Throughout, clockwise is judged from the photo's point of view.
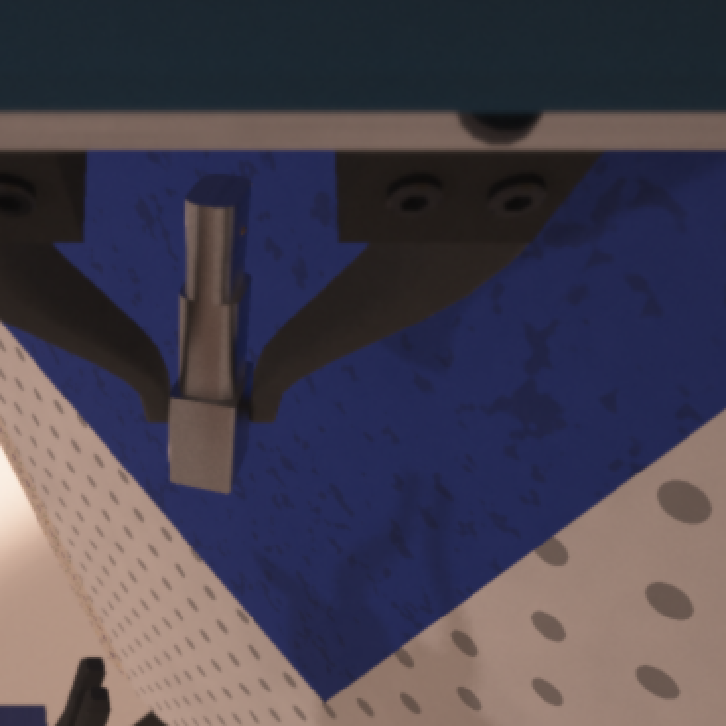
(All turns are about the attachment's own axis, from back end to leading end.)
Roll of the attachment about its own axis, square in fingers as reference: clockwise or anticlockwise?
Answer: clockwise
